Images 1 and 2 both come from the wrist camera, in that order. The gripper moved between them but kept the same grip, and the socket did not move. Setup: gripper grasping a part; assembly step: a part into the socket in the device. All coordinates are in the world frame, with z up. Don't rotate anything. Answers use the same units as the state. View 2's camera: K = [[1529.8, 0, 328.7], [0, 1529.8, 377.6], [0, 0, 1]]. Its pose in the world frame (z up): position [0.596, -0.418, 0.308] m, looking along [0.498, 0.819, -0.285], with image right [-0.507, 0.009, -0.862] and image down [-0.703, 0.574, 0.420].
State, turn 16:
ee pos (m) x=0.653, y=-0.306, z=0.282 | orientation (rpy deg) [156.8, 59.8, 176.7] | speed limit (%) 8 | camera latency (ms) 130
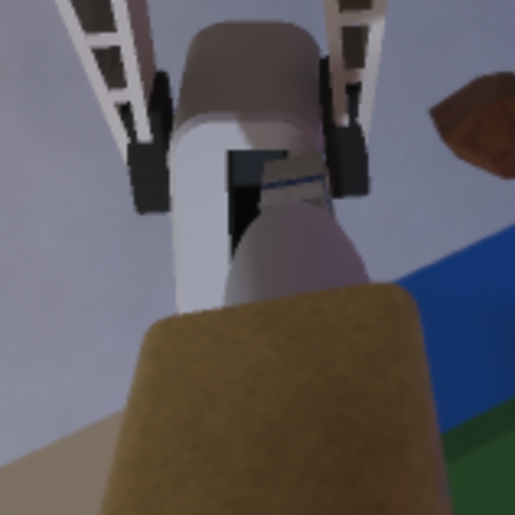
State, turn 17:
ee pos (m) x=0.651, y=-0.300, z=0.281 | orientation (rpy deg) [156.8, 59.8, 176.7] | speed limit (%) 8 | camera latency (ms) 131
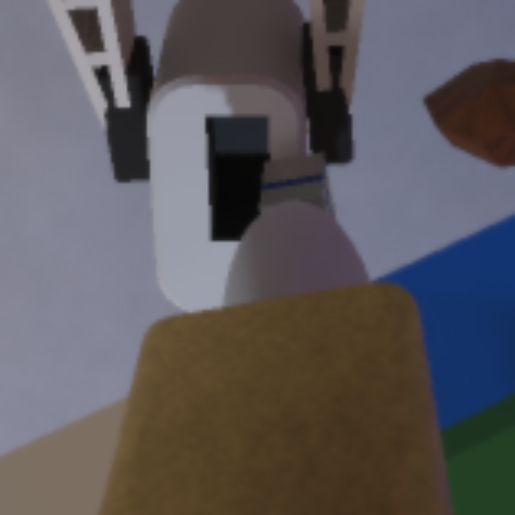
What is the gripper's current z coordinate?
0.281 m

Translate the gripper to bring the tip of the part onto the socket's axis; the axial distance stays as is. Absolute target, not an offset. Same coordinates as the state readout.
x=0.657, y=-0.305, z=0.288
